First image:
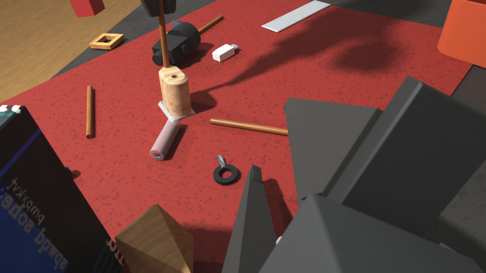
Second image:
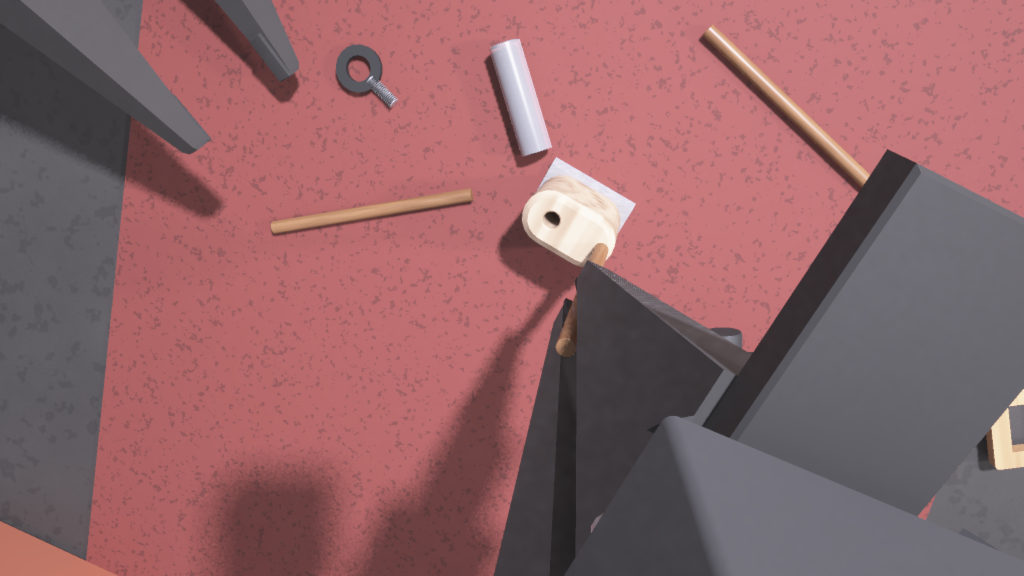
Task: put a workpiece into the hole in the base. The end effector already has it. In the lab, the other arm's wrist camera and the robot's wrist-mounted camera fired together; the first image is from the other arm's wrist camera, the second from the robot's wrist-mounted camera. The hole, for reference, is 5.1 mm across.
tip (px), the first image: (166, 66)
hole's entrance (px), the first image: (175, 76)
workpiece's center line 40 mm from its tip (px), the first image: (160, 11)
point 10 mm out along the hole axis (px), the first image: (173, 63)
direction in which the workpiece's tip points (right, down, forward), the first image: [-0.04, 0.79, 0.61]
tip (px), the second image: (601, 249)
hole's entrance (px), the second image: (551, 220)
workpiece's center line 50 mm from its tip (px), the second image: (578, 312)
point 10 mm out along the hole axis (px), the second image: (546, 228)
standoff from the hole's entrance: 0.2 mm
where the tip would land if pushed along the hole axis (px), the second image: (601, 249)
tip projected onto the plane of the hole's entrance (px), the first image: (166, 66)

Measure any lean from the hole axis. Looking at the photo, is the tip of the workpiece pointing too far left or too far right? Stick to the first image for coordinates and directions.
It's pointing too far left.

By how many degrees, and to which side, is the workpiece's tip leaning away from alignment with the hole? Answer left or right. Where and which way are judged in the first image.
2 degrees, left

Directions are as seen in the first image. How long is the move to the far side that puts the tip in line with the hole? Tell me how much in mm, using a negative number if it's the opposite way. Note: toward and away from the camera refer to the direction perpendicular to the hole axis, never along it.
-15.7

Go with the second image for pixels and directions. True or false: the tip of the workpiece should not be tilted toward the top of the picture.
True

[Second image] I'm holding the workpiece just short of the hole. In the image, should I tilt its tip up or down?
Down
